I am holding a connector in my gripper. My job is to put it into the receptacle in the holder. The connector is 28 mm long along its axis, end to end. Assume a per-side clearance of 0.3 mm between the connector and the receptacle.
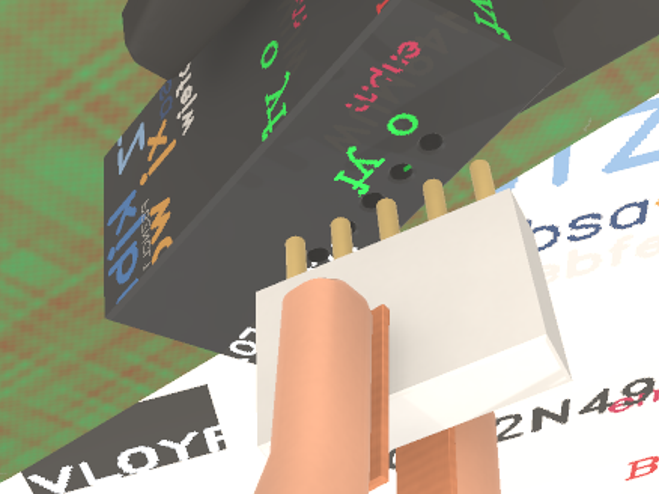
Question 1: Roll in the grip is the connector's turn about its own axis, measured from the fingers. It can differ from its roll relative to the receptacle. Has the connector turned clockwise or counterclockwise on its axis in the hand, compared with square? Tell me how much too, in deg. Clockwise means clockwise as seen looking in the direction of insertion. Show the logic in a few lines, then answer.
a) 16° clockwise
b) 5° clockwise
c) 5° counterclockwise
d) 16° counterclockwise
Across its leading end, its midline runs from (287, 247) to (488, 163)
Square in the fingers, that would run from (303, 265) to (472, 143)
So it's rolled about 16° clockwise
=> a
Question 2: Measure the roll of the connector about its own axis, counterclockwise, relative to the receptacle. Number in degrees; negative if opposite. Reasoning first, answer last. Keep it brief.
Across its leading end, its midline runs from (287, 247) to (488, 163)
Matched to the receptacle, that would run from (323, 277) to (453, 129)
So it's rolled about 29° clockwise
=> -29
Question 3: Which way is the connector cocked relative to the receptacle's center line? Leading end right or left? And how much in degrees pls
Right, 2°
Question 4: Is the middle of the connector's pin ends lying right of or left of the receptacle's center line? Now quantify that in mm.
Right, 1.3 mm
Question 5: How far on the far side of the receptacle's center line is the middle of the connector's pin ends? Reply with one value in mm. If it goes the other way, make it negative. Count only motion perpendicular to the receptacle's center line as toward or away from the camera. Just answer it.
-6.7
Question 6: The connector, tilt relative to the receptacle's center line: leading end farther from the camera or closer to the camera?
Farther
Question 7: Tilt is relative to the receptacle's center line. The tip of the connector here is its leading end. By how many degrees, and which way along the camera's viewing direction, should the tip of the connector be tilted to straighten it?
11° toward the camera
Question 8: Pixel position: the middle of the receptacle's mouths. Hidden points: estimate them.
(373, 202)
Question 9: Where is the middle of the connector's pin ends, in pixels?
(386, 206)
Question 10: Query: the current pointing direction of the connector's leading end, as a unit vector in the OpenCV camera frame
[-0.09, -0.57, 0.82]
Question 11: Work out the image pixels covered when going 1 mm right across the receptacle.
9.4
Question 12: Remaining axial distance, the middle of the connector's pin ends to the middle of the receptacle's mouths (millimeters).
6.6 mm
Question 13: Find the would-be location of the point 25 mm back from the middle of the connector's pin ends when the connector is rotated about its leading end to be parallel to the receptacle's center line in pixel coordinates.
(426, 419)
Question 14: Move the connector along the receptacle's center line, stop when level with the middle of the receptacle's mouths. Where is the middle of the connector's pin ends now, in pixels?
(377, 158)
